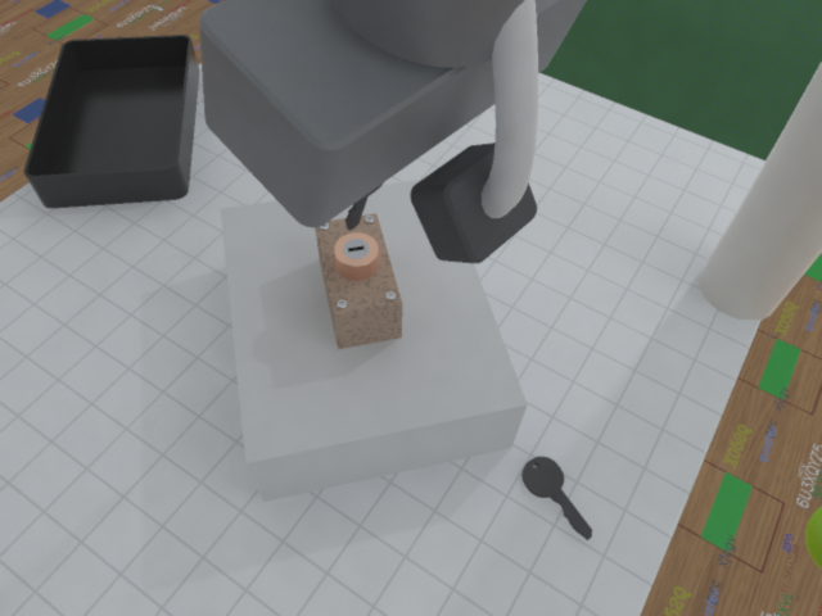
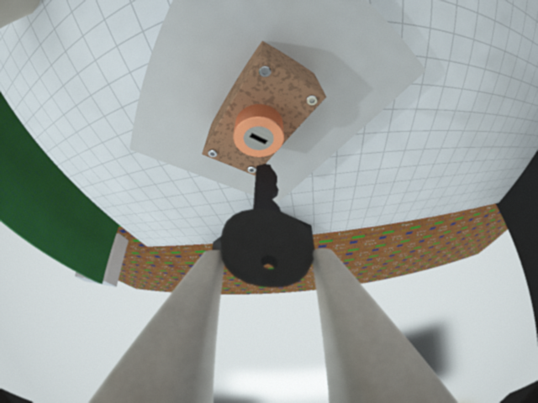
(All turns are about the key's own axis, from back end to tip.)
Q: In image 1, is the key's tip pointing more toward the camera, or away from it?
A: Away
